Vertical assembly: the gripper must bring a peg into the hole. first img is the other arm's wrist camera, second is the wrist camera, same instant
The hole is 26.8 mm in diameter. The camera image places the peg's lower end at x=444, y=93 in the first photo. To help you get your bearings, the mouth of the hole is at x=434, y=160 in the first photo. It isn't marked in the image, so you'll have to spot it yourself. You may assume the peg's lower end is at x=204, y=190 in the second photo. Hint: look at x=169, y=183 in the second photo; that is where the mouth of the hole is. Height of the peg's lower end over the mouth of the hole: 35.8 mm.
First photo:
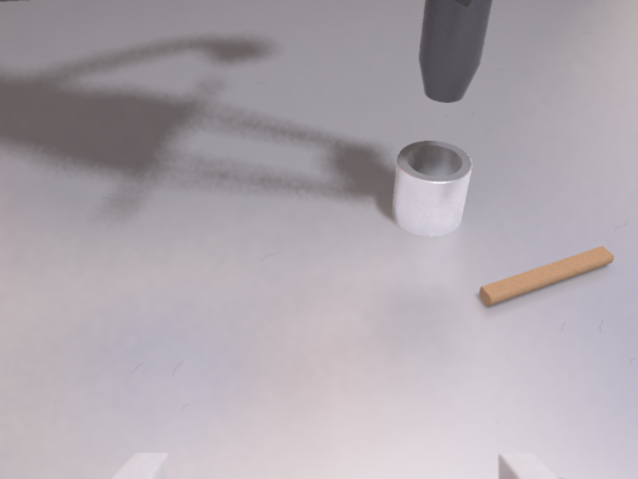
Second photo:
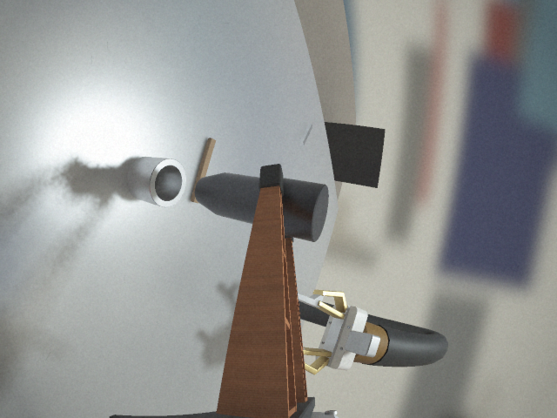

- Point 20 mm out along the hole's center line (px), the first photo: x=439, y=124
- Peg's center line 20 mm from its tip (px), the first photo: x=450, y=49
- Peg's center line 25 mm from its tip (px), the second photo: x=235, y=196
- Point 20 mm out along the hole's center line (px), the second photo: x=187, y=186
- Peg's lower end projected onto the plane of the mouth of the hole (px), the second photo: x=168, y=183
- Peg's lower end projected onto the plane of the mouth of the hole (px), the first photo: x=434, y=160
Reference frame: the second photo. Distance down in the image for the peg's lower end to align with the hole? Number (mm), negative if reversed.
-0.1
